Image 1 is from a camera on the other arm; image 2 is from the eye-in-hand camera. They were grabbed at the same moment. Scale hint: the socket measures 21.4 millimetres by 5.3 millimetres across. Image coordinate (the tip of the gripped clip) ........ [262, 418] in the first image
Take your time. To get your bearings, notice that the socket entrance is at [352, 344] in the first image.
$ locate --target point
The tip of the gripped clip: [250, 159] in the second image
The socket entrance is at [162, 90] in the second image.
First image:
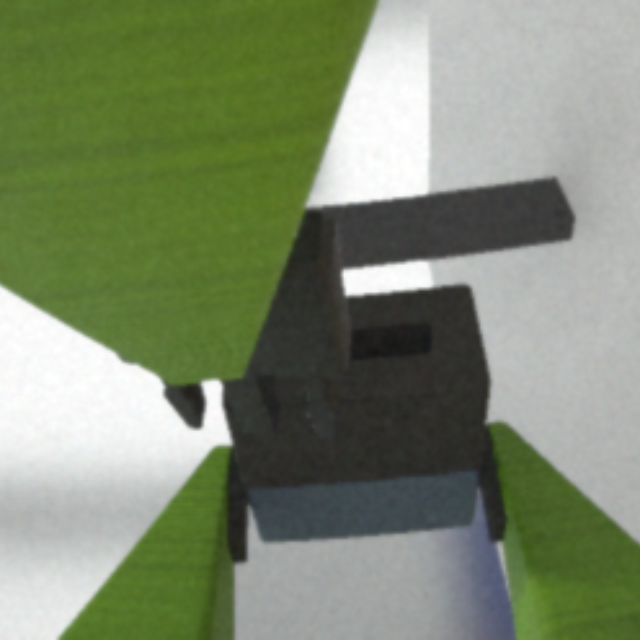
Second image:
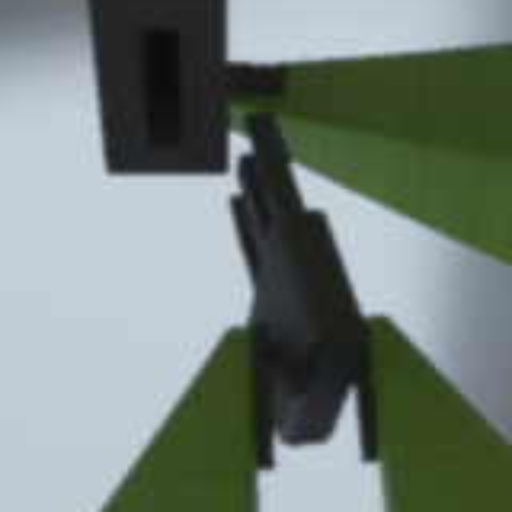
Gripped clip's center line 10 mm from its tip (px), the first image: [248, 386]
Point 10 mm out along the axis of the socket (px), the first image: [348, 296]
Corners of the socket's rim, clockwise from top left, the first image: [271, 335], [430, 321], [435, 352], [271, 366]
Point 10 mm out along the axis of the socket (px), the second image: [158, 139]
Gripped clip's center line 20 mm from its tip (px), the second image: [282, 264]
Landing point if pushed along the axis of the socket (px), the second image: [250, 150]
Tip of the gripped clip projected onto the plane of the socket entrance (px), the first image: [263, 426]
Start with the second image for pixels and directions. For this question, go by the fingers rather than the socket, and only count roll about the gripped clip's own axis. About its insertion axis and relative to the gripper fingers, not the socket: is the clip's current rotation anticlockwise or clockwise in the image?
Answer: clockwise
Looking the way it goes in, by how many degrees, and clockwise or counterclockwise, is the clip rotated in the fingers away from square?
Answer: It's rotated 13° clockwise away from square.
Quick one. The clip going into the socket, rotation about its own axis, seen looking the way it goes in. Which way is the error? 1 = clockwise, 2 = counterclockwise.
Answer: 1
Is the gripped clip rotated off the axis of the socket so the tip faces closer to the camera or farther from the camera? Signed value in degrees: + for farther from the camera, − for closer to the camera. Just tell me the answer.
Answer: -1
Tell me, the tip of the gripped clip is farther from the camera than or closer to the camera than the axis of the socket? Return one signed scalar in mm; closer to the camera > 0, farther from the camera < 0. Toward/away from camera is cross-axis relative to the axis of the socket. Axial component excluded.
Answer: -11.3
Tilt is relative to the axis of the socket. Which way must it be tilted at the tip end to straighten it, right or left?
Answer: right
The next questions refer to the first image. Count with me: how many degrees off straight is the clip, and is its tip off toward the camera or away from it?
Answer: 11 degrees, away from the camera.
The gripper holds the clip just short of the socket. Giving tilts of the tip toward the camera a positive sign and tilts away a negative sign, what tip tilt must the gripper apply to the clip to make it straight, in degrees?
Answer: +11°
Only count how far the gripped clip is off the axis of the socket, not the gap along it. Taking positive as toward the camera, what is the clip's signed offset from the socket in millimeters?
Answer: +11.0 mm
